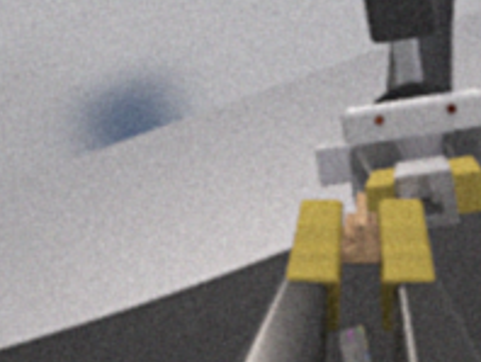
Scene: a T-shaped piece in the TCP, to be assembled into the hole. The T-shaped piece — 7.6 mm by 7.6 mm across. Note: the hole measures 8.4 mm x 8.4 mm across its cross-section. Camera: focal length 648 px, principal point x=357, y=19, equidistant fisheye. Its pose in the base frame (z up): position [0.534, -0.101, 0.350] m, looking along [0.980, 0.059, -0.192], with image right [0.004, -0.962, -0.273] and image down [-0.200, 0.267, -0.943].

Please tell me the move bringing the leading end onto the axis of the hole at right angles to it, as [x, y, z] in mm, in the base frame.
[-1.1, -16.7, -3.6]

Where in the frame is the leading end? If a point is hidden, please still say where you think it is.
x=361, y=207

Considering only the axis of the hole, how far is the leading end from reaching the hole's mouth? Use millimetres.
Can't tell exactly when looking along the axis: roughly 1 to 20 mm. A side view would help.

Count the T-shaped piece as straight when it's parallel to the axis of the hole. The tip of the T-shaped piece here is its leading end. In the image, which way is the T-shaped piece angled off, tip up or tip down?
Tip down

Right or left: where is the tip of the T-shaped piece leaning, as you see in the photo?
left

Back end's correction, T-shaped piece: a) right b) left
b

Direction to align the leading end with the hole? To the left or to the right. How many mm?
17.1 mm right

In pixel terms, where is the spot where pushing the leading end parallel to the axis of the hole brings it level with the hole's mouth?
x=362, y=203

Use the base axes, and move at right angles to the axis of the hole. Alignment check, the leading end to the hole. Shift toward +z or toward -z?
-z

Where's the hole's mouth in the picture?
x=426, y=201

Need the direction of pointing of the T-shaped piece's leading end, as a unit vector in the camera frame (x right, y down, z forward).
[0.01, 0.14, 0.99]

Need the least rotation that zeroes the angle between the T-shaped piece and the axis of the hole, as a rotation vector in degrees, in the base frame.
[-1, -2, -5]

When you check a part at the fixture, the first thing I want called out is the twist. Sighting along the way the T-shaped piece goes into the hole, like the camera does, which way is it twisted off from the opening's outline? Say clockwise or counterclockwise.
clockwise

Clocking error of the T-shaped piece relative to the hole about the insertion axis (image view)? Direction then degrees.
CW 9 deg

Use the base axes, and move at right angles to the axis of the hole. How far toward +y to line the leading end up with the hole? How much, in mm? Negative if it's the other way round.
-16.7

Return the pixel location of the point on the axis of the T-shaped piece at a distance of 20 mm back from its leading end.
x=361, y=220
